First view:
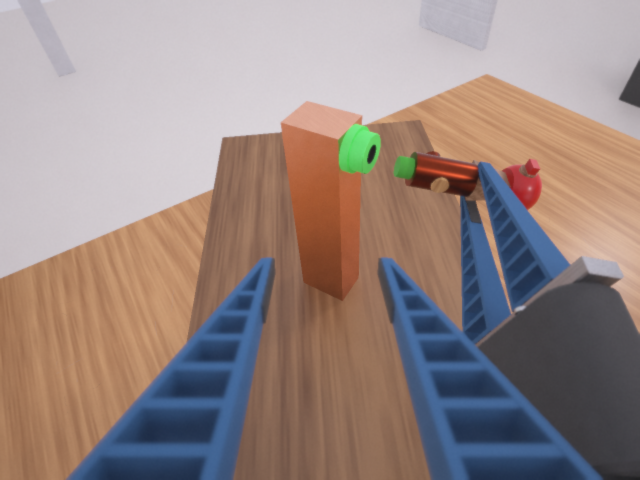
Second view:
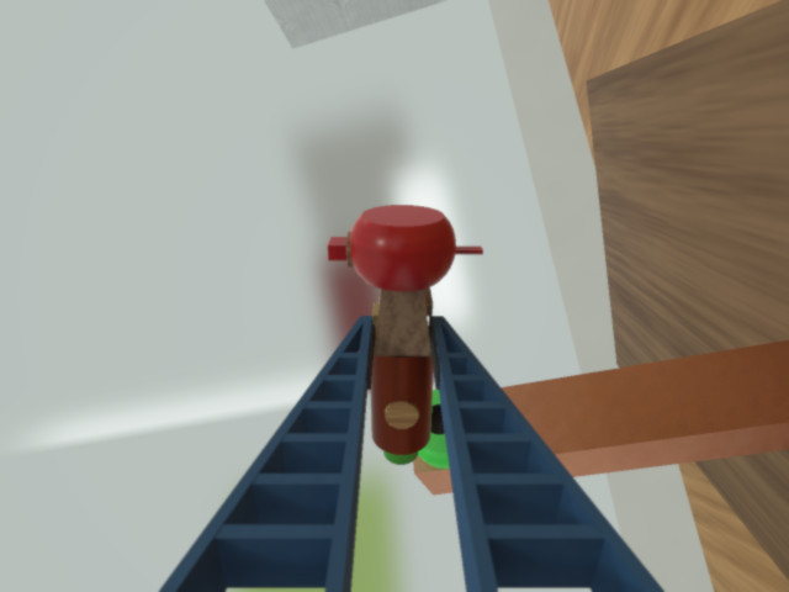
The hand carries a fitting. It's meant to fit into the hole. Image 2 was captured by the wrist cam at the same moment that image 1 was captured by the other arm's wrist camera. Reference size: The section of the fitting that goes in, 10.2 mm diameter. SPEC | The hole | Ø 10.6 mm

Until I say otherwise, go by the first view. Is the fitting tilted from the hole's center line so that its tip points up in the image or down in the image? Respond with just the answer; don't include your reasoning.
down
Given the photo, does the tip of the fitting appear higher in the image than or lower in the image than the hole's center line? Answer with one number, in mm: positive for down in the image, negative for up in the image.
2.0
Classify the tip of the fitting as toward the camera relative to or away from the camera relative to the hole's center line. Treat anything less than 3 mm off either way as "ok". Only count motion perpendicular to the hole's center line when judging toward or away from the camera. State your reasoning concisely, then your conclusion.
The first view: tip at (397, 166), hole at (371, 154)
The second view: tip at (400, 451), hole at (440, 419)
Let g be the gap along the axis, d the offset away from the first view's camera, and s the offset downward in the first view
s ≈ 2.0 mm
In the first view it looks 13.3 mm out along the axis: 0.94 g + 0.35 d = 13.3
In the second view it looks -14.2 mm across the axis (right is positive): 0.84 d + 0.55 s = -14.2
Solving: g = 20.9 mm, d = -18.2 mm
Final answer: toward
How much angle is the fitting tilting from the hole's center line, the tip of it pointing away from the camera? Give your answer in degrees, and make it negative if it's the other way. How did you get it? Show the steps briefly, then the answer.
If it were straight, the fitting would be seen about 73° from end-on
It's seen about 105° from end-on
Its back end leans 105 - 73 = 32° away from the camera, so its tip points toward the camera
Final answer: -32
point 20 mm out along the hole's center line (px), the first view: (406, 164)
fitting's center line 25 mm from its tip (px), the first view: (446, 175)
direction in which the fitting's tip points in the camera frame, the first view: [-0.98, -0.16, -0.12]
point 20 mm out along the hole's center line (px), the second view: (428, 396)
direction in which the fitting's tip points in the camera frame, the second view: [0.00, 0.90, 0.43]
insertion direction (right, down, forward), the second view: [0.25, 0.56, 0.79]
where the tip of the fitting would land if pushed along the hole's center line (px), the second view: (416, 470)
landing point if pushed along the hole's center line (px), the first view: (358, 154)
